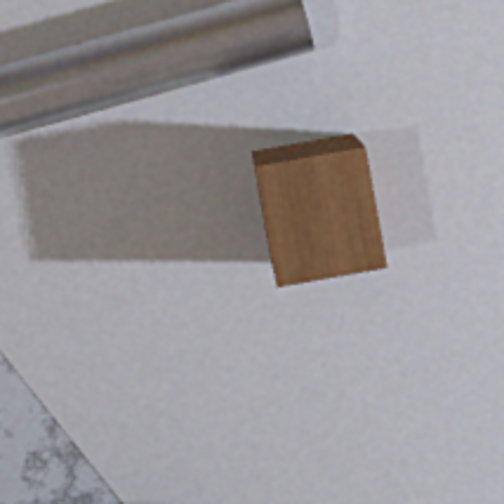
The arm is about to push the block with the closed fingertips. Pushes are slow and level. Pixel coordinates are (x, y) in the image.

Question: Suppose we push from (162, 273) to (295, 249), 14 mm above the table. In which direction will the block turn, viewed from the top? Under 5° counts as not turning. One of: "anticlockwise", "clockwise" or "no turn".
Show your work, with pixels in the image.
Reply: In the image, it goes mostly right.
The center of mass is at (316, 207). Projected to the push's height, it's at (314, 203).
The push's line passes below the center of mass.
Pushing right, below the center of mass, turns it counterclockwise.
Answer: anticlockwise
